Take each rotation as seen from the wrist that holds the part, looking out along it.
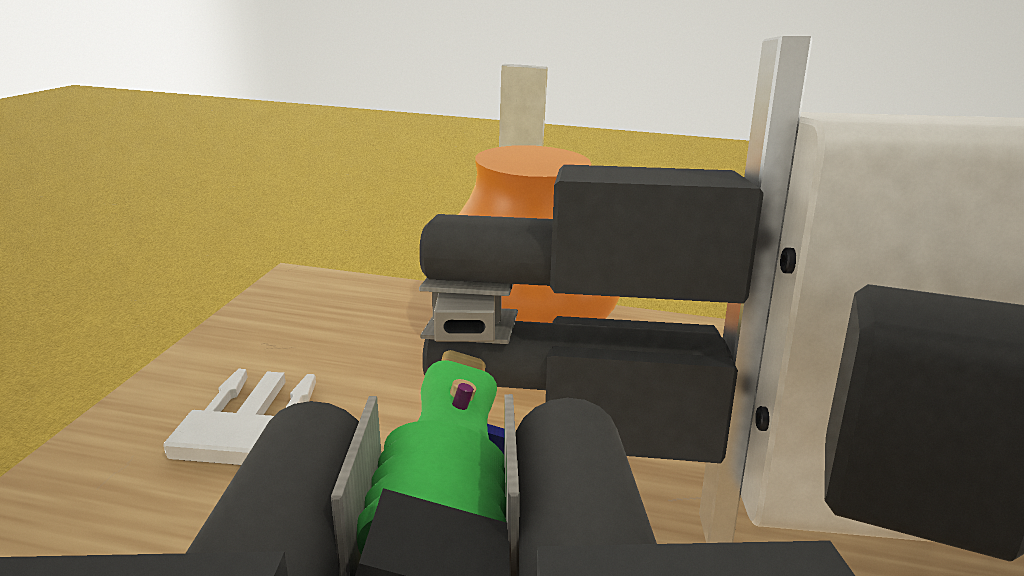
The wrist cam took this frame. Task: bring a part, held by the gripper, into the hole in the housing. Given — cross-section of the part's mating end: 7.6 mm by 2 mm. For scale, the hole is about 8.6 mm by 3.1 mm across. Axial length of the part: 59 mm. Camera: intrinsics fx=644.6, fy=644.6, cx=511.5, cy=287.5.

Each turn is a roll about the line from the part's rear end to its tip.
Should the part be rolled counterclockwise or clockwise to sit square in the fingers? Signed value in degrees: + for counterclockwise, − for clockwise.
+18
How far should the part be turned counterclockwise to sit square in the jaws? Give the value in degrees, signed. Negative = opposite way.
+18
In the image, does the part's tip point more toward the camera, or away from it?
away
